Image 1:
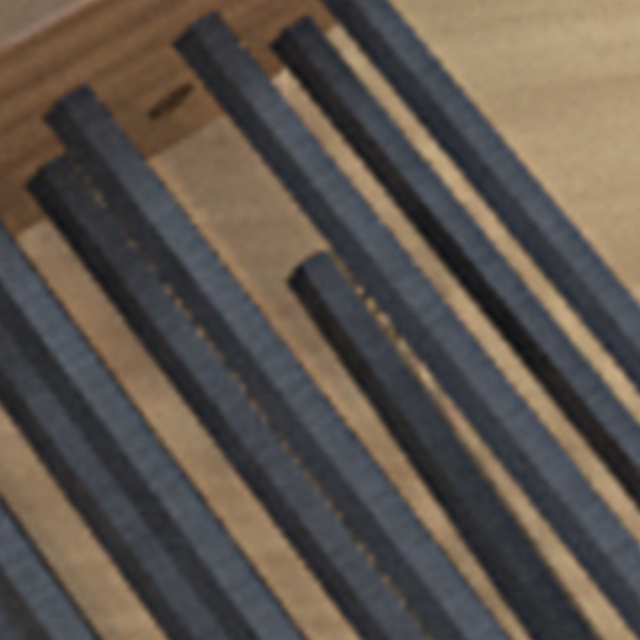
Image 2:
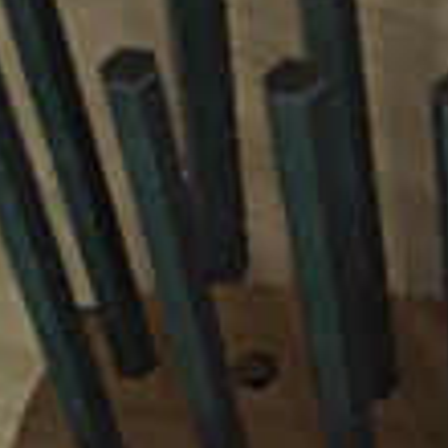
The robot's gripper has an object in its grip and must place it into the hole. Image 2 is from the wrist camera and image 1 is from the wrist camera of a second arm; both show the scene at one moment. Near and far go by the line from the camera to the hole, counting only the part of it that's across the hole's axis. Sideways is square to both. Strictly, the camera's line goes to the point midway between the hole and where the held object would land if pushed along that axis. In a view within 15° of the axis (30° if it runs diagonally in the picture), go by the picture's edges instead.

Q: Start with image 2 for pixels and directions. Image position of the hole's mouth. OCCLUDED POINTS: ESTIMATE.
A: [254, 370]

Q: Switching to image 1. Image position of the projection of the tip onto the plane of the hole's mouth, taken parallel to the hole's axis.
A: [178, 97]

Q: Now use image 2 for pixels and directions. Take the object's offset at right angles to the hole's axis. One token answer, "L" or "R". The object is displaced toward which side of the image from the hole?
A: L

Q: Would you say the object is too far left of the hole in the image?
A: Yes

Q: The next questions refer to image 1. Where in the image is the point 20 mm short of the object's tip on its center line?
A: [439, 455]

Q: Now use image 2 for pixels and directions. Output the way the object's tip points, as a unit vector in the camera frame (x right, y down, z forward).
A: [-0.04, 0.64, 0.77]

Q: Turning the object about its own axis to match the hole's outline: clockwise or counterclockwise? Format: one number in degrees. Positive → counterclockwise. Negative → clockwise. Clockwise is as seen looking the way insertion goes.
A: -5.3

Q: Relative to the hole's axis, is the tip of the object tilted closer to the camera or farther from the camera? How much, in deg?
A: 5.1 degrees farther

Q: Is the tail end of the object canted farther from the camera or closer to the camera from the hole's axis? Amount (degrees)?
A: 5.1 degrees closer

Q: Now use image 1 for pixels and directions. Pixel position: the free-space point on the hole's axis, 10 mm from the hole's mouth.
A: [238, 188]

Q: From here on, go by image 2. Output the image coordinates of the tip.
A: [224, 265]

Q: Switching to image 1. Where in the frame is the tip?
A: [308, 265]

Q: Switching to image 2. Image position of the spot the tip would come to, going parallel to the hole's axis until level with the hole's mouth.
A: [247, 370]

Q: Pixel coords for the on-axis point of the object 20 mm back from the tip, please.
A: [212, 148]

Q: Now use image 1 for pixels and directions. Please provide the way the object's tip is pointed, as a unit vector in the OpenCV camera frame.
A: [-0.46, -0.78, 0.42]

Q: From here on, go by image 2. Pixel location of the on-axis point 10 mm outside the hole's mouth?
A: [243, 318]

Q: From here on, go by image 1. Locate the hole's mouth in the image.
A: [171, 101]

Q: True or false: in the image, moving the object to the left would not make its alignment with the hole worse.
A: True

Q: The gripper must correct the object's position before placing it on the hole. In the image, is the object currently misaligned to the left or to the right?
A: To the right
